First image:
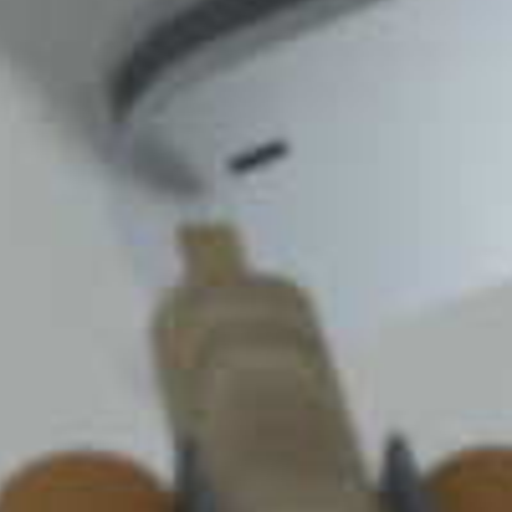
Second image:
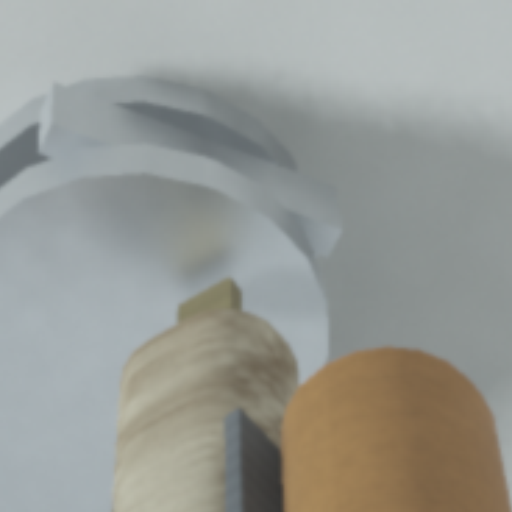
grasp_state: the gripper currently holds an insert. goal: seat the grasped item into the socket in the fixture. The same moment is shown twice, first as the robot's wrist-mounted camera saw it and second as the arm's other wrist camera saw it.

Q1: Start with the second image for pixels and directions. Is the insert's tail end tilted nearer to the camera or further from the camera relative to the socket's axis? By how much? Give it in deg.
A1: nearer, 1.2 degrees
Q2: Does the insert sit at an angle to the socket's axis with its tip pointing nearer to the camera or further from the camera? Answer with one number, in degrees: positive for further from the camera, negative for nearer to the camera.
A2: 1.2
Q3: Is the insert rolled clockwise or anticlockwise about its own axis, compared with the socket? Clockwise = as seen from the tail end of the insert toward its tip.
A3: clockwise
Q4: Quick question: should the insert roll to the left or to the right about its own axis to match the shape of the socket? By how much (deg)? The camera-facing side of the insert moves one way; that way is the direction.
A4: left, 32.7 degrees
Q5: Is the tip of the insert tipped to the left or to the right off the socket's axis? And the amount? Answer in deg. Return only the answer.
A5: right, 2.0 degrees
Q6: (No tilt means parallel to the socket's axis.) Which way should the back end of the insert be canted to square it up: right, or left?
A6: It should be canted right.
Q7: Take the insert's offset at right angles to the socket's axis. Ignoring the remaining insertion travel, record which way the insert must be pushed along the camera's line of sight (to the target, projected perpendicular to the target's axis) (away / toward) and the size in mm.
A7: Away, 7.9 mm
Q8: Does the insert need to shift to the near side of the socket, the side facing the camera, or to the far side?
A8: far
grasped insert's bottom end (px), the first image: [205, 229]
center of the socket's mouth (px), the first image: [258, 157]
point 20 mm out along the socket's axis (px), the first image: [307, 308]
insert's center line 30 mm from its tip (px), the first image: [278, 493]
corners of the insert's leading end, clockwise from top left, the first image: [177, 220], [236, 223], [233, 237], [175, 235]
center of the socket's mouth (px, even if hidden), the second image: [210, 359]
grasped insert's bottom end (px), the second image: [209, 296]
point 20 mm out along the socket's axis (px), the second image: [220, 506]
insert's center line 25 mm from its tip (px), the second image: [209, 481]
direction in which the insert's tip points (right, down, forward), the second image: [0.00, -0.60, 0.80]
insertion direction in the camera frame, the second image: [-0.04, -0.62, 0.78]
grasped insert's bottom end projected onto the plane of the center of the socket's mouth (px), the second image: [208, 282]
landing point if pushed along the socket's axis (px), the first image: [201, 214]
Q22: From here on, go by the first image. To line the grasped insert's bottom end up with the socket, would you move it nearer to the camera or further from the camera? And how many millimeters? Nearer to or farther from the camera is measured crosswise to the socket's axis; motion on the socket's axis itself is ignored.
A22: nearer, 4.6 mm
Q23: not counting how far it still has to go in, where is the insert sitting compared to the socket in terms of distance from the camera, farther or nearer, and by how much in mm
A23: farther, 4.6 mm
